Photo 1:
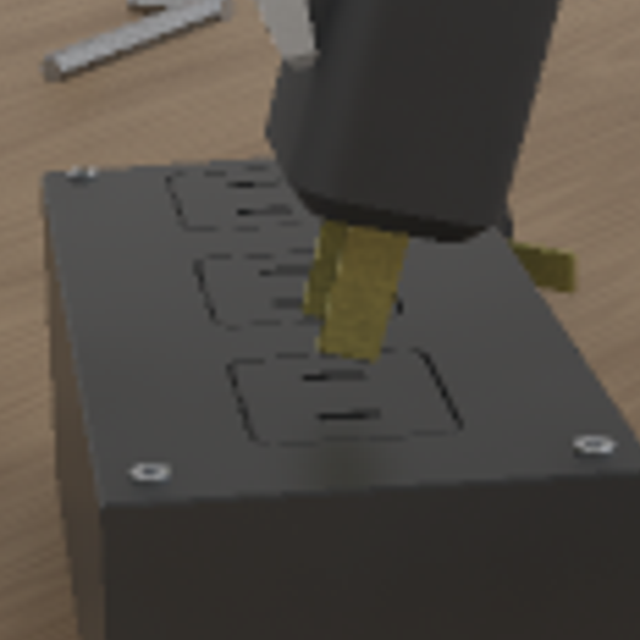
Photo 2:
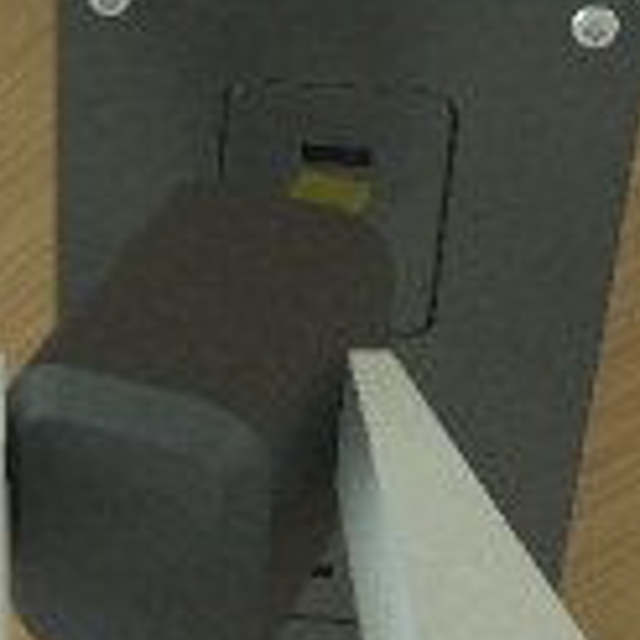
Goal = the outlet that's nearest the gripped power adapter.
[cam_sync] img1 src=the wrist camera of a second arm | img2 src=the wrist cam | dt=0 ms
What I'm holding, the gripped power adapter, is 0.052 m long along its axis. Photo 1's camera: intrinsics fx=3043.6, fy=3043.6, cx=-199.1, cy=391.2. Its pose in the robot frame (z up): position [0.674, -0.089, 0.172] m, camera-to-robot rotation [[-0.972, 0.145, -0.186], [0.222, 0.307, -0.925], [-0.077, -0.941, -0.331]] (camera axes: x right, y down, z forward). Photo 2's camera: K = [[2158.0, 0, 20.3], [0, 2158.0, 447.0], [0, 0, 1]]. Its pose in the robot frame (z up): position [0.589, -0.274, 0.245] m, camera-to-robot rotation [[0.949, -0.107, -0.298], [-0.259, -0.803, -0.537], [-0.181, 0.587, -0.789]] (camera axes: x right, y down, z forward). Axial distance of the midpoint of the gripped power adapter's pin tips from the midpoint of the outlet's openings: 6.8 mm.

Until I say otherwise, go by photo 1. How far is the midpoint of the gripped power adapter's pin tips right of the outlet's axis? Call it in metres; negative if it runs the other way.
-0.0003
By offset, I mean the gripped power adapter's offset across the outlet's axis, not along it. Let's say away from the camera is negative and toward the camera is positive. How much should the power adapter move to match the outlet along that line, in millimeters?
-1.0 mm
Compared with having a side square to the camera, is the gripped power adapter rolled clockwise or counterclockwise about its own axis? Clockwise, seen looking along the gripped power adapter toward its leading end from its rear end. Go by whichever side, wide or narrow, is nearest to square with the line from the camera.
counterclockwise
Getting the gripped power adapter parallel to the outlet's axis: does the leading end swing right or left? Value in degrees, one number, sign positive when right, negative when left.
15
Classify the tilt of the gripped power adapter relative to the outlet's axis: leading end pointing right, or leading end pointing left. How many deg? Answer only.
15 degrees left
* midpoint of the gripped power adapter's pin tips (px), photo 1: (337, 338)
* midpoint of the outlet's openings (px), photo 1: (341, 395)
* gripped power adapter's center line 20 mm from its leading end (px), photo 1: (383, 158)
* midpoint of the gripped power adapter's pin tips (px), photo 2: (331, 240)
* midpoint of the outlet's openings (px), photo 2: (331, 213)
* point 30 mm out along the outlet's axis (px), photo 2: (308, 386)
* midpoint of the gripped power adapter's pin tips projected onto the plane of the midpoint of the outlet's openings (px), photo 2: (336, 204)
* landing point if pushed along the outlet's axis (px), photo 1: (338, 398)
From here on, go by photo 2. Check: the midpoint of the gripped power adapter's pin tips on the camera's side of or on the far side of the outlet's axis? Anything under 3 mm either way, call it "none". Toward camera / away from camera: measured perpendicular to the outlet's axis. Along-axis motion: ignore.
none
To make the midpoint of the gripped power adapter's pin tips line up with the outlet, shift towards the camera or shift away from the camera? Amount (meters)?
0.0010 m away
